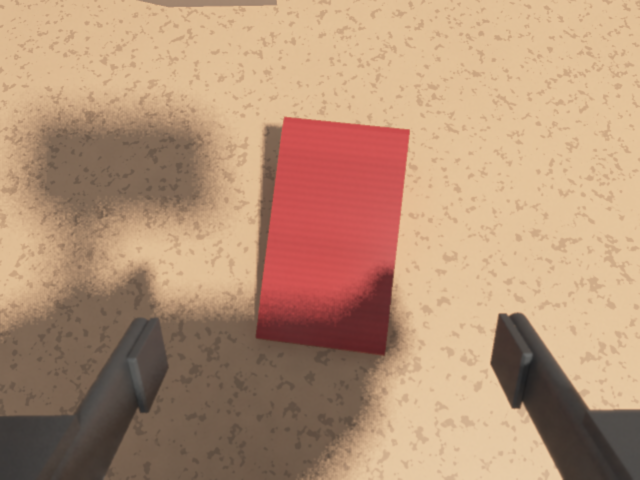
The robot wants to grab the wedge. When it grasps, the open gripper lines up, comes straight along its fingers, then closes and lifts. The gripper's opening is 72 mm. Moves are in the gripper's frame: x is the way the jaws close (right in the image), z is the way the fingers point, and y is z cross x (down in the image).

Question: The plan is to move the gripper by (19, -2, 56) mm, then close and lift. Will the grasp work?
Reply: No.

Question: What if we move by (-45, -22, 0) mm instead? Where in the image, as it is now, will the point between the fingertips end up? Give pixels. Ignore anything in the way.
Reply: (101, 256)

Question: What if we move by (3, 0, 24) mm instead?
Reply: (338, 283)

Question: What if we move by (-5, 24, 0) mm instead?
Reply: (307, 422)
